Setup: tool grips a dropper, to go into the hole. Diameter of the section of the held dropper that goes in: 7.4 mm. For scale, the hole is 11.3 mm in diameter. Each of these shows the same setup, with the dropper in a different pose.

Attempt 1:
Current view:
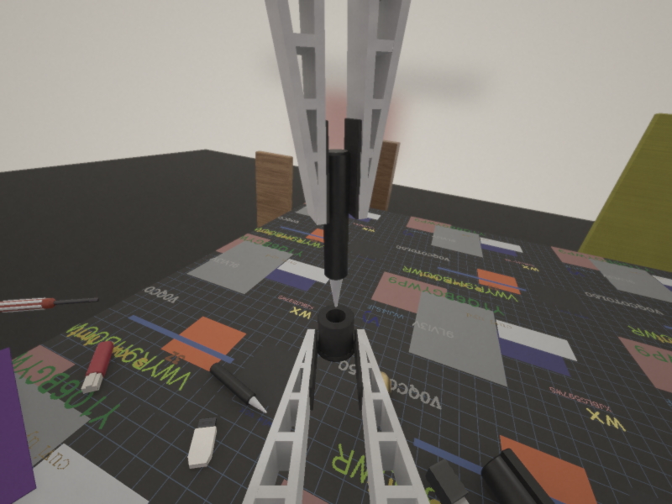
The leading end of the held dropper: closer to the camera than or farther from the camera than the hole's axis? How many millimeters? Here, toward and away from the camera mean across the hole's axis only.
0 mm

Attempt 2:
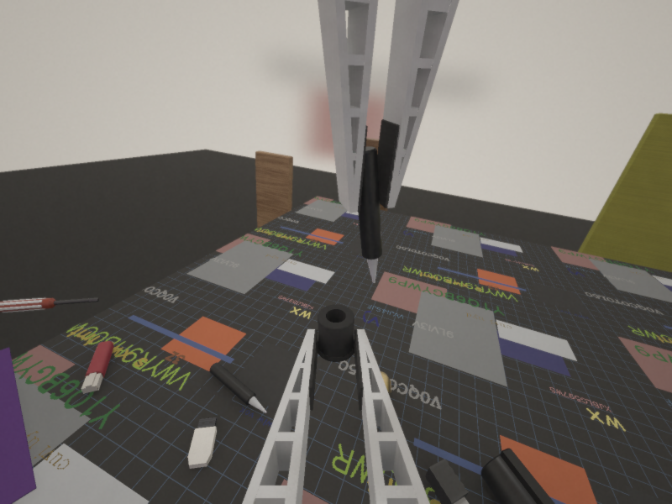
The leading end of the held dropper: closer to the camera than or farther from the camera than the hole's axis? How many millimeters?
27 mm farther

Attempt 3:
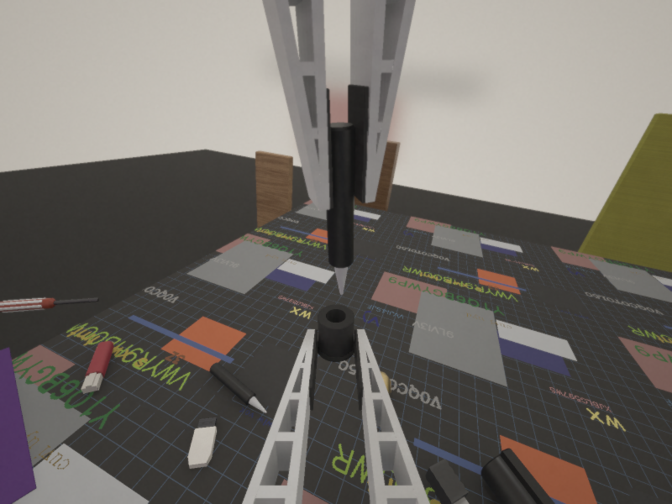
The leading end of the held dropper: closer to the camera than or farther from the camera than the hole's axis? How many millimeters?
4 mm closer

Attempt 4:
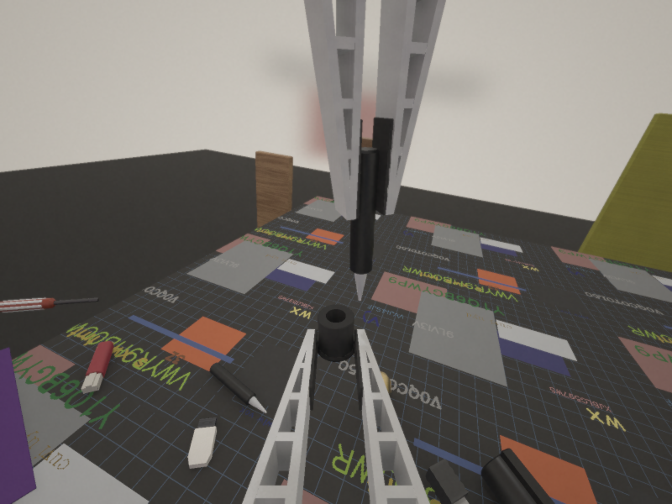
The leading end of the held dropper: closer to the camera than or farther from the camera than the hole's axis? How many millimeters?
6 mm farther

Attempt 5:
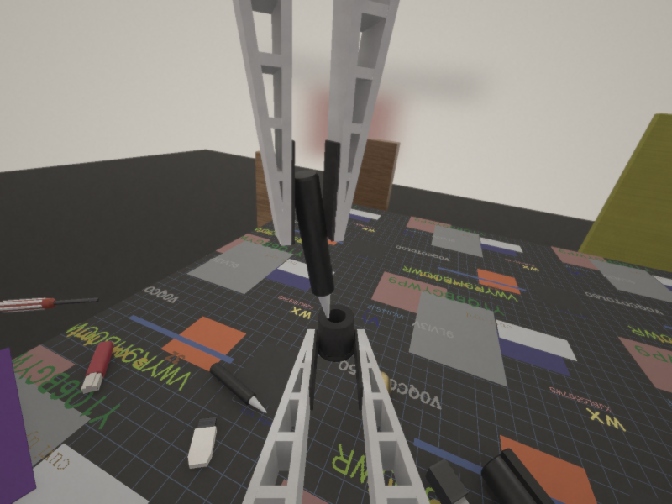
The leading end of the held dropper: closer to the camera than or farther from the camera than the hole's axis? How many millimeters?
2 mm closer

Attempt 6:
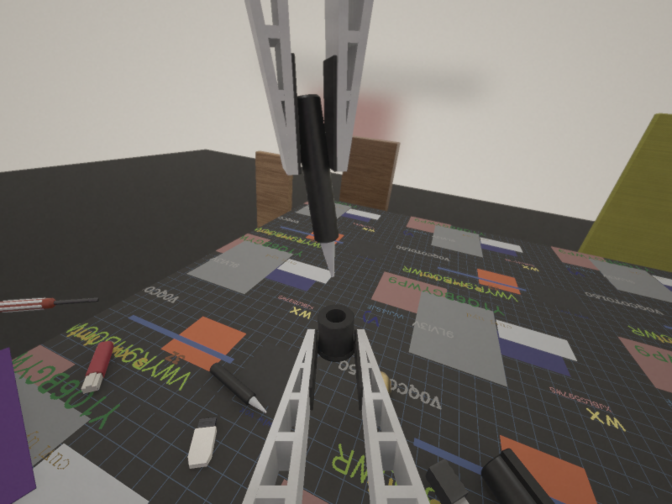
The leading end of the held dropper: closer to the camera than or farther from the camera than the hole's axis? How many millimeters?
2 mm closer

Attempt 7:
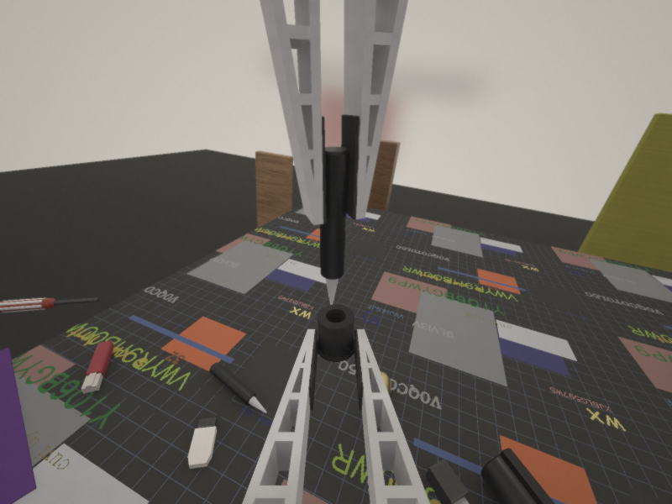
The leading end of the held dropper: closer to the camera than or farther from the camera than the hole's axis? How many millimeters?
0 mm
